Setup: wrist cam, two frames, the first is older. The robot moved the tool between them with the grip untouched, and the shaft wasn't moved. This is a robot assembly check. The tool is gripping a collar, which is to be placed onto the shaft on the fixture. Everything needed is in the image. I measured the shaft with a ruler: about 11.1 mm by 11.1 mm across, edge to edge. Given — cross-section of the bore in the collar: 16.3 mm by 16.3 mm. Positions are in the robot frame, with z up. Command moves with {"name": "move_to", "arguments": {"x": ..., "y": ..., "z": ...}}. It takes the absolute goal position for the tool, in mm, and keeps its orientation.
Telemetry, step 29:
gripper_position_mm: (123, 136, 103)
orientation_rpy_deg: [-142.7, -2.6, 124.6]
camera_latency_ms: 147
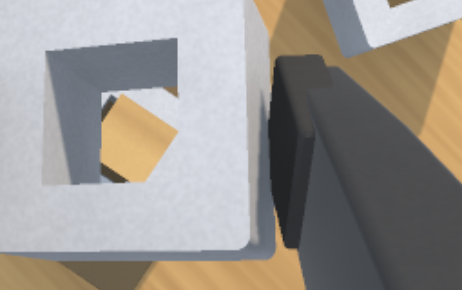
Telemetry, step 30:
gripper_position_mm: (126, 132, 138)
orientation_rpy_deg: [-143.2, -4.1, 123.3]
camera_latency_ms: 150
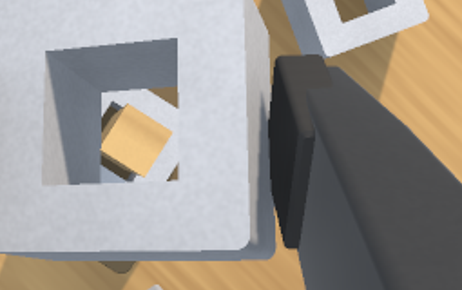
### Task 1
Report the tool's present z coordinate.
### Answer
138 mm
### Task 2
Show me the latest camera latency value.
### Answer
150 ms
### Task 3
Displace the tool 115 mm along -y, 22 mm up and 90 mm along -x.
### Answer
{"name": "move_to", "arguments": {"x": 36, "y": 17, "z": 160}}
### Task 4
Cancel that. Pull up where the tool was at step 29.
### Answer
(123, 136, 103)
